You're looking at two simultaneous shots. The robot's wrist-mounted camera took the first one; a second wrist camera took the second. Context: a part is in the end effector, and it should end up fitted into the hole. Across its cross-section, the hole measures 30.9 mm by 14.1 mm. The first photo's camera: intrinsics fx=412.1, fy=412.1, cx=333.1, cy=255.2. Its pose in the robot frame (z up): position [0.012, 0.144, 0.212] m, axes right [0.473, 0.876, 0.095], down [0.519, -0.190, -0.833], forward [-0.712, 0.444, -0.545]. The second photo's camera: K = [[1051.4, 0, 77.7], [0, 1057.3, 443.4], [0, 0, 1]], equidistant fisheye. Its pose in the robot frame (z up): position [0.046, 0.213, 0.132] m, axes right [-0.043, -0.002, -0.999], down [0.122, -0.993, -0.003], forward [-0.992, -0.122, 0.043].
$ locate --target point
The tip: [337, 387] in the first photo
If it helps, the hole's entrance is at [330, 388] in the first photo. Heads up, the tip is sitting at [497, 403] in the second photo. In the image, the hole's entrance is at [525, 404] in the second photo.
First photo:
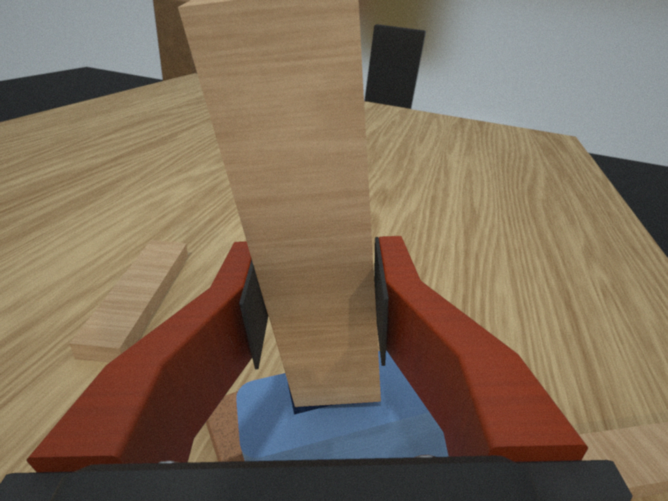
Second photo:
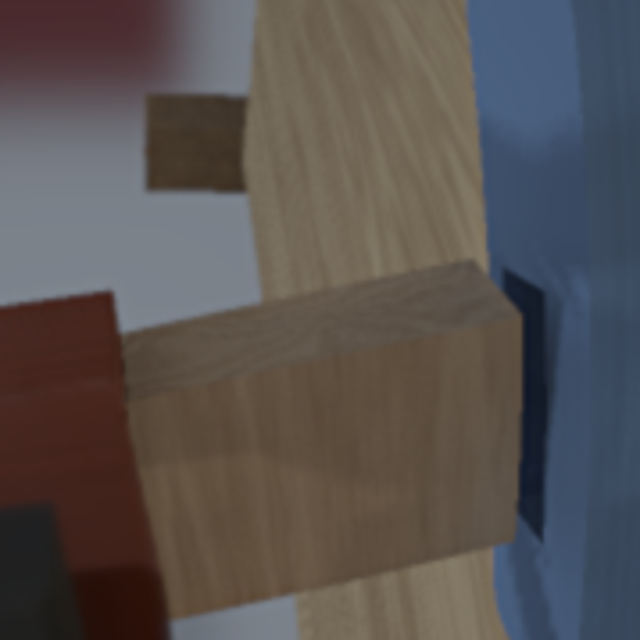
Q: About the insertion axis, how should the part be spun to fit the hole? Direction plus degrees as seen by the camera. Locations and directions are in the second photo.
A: CCW 14.6°

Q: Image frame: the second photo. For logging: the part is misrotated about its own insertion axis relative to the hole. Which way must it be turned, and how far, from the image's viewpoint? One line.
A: counterclockwise 14.6 degrees

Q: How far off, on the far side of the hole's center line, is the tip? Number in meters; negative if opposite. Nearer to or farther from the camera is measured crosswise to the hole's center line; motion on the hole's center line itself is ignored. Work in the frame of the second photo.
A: -0.0040

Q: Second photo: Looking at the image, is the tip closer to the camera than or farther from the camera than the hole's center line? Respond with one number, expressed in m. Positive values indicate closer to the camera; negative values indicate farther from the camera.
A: 0.0040

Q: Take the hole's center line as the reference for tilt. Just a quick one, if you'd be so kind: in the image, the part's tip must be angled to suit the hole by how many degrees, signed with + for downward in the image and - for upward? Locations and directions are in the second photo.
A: +4.8°

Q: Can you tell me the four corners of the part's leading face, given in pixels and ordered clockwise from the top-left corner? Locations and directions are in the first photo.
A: [297, 373], [377, 368], [381, 401], [295, 406]

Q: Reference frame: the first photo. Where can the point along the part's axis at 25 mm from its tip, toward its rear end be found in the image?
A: [330, 343]

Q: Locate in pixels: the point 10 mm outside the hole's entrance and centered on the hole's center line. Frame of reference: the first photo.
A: [329, 371]

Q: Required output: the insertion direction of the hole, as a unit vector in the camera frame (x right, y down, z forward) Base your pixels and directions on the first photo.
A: [0.04, 0.82, 0.58]

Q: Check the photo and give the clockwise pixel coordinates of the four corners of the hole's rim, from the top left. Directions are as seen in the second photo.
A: [501, 265], [544, 291], [543, 546], [506, 498]

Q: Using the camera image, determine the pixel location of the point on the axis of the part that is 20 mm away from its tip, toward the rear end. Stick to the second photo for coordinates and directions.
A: [333, 440]

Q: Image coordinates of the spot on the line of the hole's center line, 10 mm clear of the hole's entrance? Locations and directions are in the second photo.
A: [447, 414]

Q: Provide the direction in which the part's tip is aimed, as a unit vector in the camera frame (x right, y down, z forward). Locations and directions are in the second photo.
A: [0.97, -0.21, -0.08]

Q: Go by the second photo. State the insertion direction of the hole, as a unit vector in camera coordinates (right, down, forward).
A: [0.99, -0.13, -0.09]

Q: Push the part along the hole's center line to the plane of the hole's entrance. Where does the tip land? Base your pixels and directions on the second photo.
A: [535, 398]

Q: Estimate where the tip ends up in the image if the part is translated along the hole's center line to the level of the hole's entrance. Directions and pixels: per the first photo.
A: [338, 395]

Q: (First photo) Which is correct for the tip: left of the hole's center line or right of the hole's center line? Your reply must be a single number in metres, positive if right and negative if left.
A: 0.0026

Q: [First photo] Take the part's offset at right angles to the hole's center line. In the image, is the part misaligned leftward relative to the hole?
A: No
